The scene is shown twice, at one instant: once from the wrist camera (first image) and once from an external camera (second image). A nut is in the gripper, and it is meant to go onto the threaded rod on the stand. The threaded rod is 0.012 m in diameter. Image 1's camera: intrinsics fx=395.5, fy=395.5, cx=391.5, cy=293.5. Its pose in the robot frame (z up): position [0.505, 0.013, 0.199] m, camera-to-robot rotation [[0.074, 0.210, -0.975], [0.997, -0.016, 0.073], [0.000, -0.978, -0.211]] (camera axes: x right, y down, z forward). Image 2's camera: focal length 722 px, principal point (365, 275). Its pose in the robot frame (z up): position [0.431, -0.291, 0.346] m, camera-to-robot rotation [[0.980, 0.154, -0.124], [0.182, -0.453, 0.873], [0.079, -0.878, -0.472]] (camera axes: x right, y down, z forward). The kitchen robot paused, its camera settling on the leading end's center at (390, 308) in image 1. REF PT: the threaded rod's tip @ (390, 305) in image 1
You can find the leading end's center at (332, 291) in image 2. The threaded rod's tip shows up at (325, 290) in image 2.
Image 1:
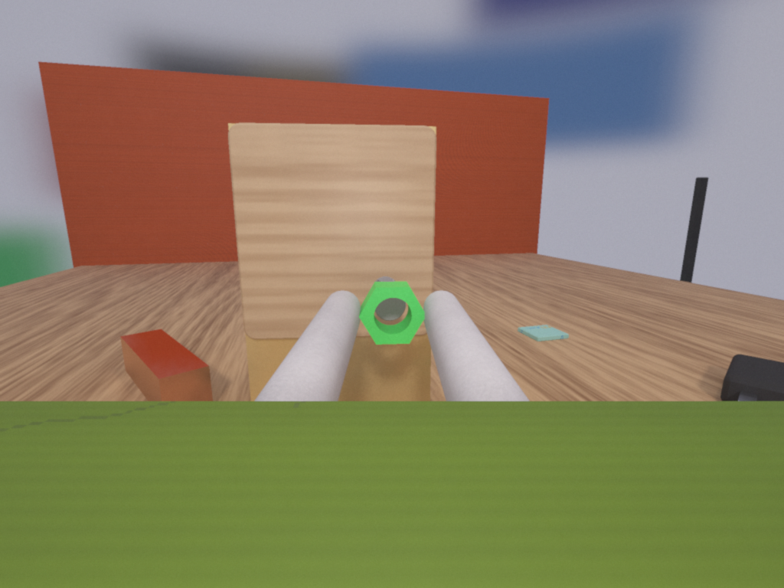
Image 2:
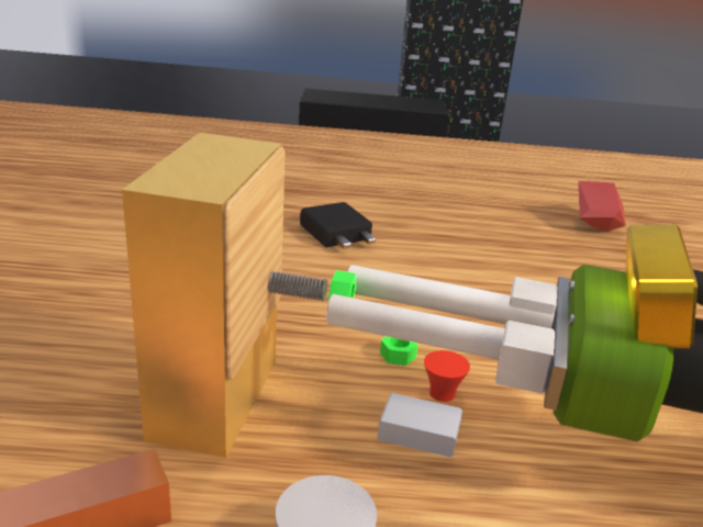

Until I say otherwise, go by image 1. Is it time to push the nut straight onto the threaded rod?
Yes. It's lined up and straight, so push it straight on.
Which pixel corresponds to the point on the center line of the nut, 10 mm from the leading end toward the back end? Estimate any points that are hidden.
(392, 315)
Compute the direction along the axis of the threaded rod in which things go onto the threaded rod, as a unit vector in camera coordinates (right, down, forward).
[-0.07, -0.21, 0.97]
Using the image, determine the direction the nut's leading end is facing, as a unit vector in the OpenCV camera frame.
[-0.08, -0.22, 0.97]
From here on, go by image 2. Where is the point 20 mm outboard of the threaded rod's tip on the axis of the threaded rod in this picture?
(364, 296)
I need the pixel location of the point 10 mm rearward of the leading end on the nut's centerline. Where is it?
(351, 294)
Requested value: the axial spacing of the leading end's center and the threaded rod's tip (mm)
4
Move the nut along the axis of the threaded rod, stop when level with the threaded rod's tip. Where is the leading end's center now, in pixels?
(325, 290)
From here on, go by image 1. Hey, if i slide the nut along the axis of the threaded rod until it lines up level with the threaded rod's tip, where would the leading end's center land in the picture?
(389, 305)
